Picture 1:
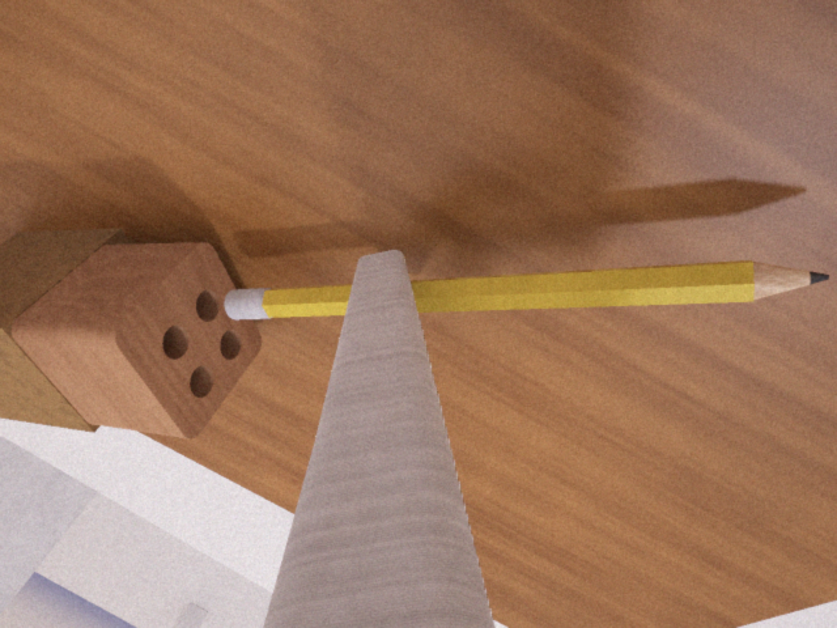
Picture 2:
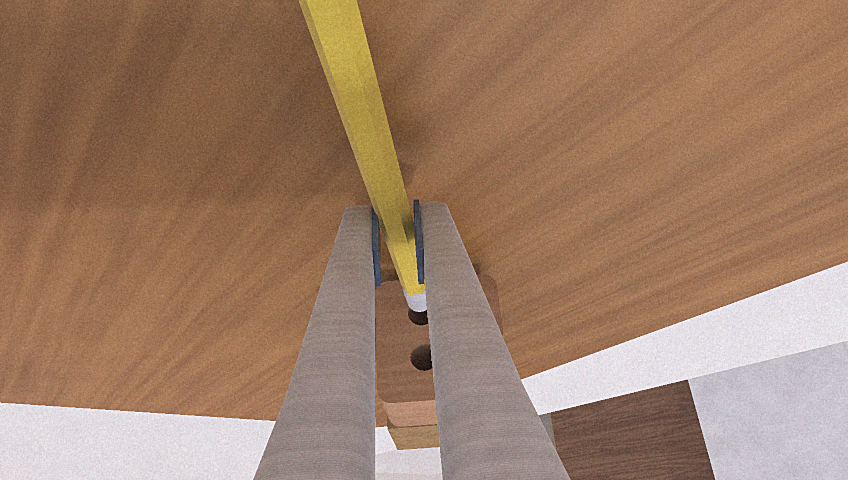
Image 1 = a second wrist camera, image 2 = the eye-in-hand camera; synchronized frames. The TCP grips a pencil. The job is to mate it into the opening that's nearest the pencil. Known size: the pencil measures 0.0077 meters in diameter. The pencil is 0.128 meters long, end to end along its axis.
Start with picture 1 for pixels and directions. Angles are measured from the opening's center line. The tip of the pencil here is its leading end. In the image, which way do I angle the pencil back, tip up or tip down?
Tip up
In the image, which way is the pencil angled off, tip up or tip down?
Tip down
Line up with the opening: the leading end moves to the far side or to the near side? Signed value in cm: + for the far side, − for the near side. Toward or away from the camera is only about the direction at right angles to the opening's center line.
-0.06
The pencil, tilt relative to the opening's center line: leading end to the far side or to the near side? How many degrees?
far side, 3 degrees
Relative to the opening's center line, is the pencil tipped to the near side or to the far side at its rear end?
near side
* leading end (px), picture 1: (232, 304)
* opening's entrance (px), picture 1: (207, 305)
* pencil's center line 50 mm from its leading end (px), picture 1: (405, 296)
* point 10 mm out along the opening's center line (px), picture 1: (238, 306)
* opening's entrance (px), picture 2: (421, 312)
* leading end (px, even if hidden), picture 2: (420, 300)
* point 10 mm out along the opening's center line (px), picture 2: (420, 299)
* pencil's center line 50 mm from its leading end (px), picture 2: (394, 215)
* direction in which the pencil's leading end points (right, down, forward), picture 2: [0.11, 0.46, 0.88]
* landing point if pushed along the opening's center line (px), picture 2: (421, 310)
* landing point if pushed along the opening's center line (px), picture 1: (209, 304)
